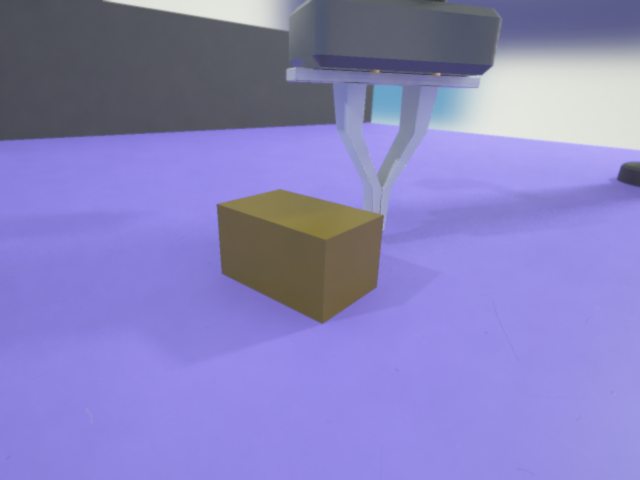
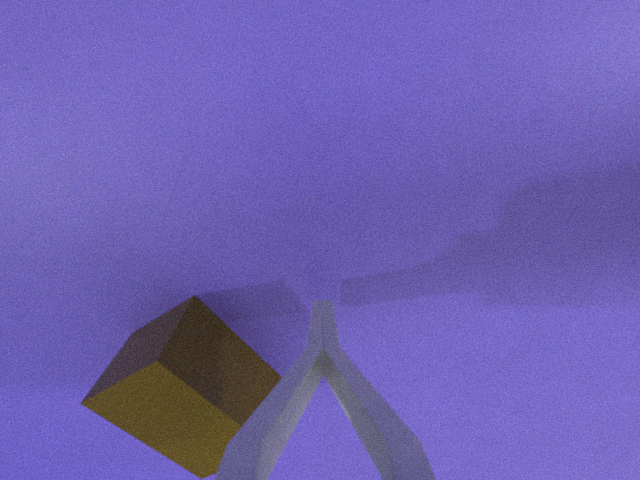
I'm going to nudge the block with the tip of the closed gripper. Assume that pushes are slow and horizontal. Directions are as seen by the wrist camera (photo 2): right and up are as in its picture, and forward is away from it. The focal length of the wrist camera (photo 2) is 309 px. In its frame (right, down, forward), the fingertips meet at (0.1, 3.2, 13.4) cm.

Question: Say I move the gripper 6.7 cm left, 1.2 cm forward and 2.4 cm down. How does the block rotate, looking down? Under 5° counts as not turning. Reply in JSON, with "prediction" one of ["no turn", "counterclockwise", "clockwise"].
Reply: {"prediction": "counterclockwise"}
